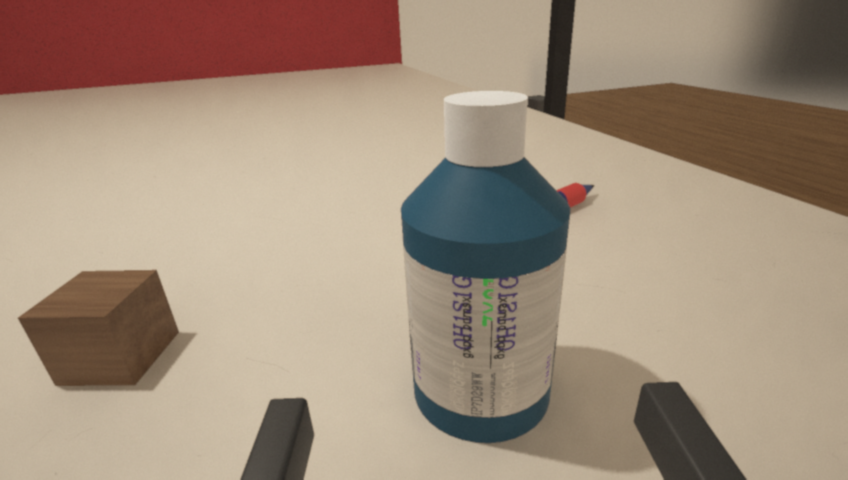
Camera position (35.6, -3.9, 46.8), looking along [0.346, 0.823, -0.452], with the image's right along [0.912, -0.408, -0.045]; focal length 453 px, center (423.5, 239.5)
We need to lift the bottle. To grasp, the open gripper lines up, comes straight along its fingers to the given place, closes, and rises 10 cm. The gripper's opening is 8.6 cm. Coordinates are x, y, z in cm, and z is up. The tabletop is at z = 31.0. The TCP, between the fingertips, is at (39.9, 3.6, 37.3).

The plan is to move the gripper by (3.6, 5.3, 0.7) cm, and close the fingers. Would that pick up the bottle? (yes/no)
yes
